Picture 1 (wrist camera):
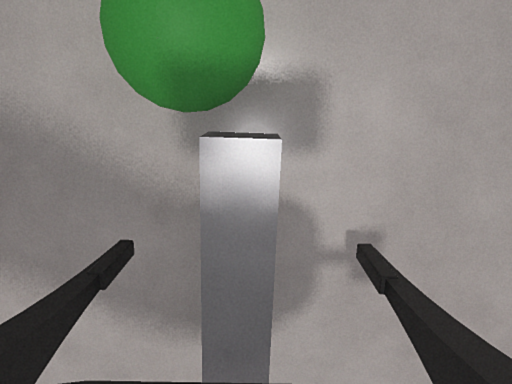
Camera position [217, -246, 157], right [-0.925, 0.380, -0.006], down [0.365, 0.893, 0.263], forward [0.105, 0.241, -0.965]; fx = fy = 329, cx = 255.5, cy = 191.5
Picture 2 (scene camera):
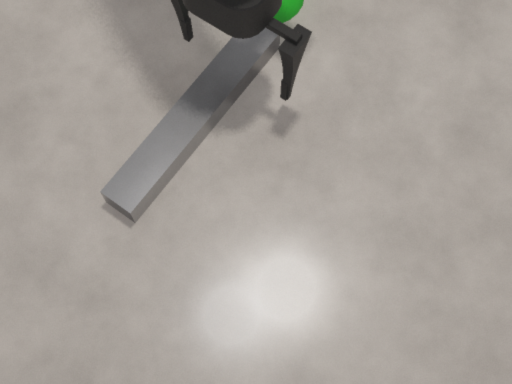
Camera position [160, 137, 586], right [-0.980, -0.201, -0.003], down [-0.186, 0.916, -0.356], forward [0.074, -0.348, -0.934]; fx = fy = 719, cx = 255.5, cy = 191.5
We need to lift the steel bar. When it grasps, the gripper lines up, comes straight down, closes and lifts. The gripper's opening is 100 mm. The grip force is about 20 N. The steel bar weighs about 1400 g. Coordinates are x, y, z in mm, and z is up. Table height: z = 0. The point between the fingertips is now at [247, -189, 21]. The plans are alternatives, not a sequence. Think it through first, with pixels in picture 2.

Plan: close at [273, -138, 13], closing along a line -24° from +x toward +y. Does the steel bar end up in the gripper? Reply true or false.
Open fingertips: [151, 86] and [240, 144]
Their height above the table: 13 mm
Way in: clear.
The fingers overlap it by 13 mm from their tips.
Width at the pads: 32 mm
Once gripped, the pads press on it head-on.
Weight: about 1400 g
Center of mass: [195, 115], 2 mm horizontally from the middle of where it's gripped
The pads can hold that.
Answer: true

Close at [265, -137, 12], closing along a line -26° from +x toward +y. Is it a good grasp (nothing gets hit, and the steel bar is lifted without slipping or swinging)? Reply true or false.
Open fingertips: [160, 88] and [248, 148]
Their height above the table: 12 mm
Way in: clear.
The fingers overlap it by 14 mm from their tips.
Width at the pads: 32 mm
Once gripped, the pads press on it head-on.
Weight: about 1400 g
Center of mass: [195, 115], 3 mm horizontally from the middle of where it's gripped
The pads can hold that.
Answer: true

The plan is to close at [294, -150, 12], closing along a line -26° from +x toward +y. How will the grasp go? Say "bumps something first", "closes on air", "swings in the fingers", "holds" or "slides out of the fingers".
Open fingertips: [133, 71] and [219, 130]
Their height above the table: 12 mm
Way in: clear.
The fingers overlap it by 14 mm from their tips.
Width at the pads: 32 mm
Once gripped, the pads press on it head-on.
Weight: about 1400 g
Center of mass: [195, 115], 2 mm horizontally from the middle of where it's gripped
The pads can hold that.
Answer: holds
